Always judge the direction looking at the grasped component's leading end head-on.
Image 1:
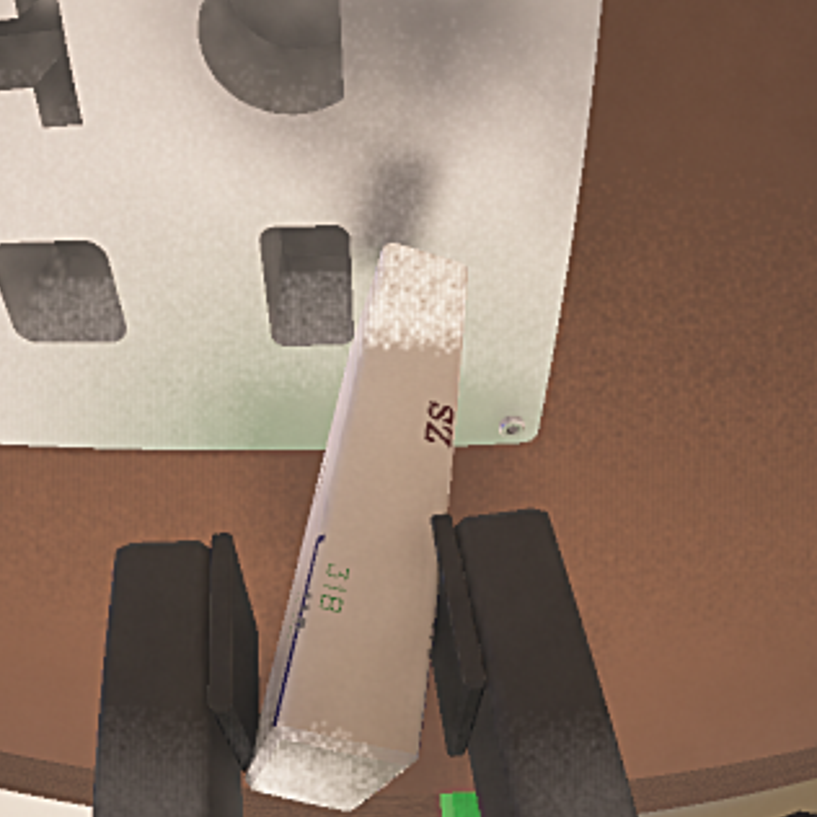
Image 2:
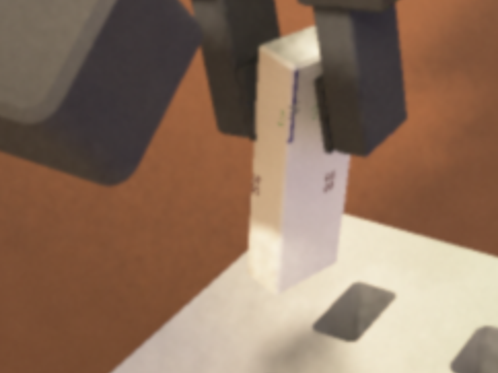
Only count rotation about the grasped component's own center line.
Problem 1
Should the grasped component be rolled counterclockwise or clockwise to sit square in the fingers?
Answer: clockwise
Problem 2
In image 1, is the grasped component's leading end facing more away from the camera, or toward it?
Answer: away
